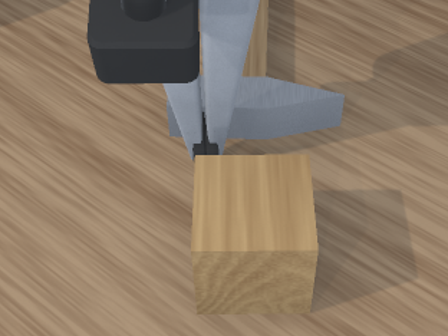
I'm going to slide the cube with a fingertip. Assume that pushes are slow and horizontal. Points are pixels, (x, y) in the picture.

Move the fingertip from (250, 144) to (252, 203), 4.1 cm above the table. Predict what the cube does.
It slides along with almost no turn.
